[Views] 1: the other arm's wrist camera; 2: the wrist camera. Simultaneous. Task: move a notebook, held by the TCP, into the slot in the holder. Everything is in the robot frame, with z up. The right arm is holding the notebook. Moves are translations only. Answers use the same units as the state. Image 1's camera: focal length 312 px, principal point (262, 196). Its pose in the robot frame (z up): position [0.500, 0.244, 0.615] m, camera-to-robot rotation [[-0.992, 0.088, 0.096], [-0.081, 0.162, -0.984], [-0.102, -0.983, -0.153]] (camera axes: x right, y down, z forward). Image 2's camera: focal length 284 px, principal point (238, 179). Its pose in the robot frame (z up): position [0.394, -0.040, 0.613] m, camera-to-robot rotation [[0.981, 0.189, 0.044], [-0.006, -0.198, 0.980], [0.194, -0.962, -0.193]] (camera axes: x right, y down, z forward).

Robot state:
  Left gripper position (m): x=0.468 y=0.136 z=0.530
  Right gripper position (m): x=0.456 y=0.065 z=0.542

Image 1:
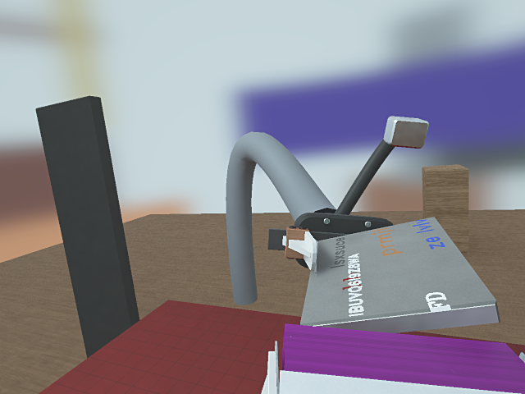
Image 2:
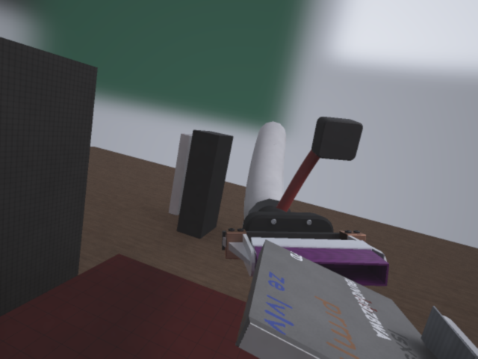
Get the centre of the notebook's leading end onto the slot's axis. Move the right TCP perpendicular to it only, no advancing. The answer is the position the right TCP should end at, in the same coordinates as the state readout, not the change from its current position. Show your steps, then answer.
Now at x=0.456 y=0.065 z=0.542
Move by x=0.004 y=0.000 z=-0.003
x: 0.456 + 0.004 = 0.460
y: 0.065 + 0.000 = 0.065
z: 0.542 - 0.003 = 0.539
Answer: x=0.460 y=0.065 z=0.539
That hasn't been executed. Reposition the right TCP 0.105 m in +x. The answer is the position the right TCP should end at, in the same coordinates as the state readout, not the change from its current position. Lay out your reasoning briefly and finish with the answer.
Now at x=0.456 y=0.065 z=0.542
Move by x=0.105 y=0.000 z=0.000
x: 0.456 + 0.105 = 0.561
y: 0.065 + 0.000 = 0.065
z: 0.542 + 0.000 = 0.542
Answer: x=0.561 y=0.065 z=0.542
